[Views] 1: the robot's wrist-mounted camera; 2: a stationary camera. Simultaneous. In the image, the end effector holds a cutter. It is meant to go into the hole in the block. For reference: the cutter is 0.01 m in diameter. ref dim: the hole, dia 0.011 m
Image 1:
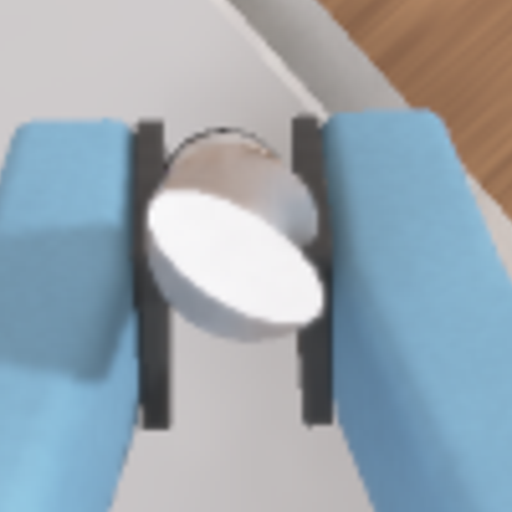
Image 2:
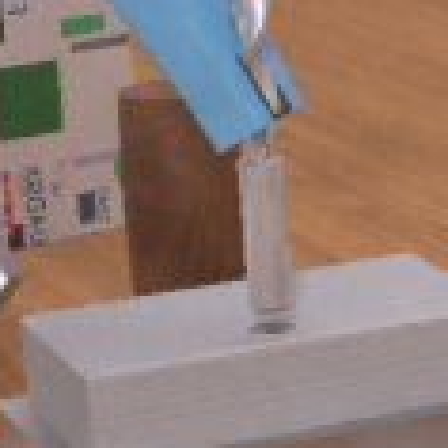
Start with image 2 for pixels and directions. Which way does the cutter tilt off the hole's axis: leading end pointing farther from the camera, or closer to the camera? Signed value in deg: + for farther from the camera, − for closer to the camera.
0
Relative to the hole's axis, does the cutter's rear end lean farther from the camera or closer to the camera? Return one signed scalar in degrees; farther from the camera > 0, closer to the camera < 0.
0
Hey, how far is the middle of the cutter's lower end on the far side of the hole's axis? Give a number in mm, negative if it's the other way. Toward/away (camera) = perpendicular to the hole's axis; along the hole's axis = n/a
-0.2
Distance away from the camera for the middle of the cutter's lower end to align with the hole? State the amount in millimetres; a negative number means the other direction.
0.2
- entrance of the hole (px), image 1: (223, 195)
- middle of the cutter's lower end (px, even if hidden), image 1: (225, 193)
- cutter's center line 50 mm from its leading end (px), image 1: (230, 227)
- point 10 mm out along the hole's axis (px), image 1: (224, 200)
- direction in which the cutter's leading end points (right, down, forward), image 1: [-0.01, -0.07, 1.00]
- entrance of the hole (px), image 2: (272, 327)
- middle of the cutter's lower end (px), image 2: (272, 308)
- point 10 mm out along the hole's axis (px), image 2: (268, 284)
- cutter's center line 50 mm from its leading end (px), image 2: (254, 87)
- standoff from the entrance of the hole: 4.6 mm
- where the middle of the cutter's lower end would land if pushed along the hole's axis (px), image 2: (273, 328)
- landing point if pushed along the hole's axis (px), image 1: (224, 190)
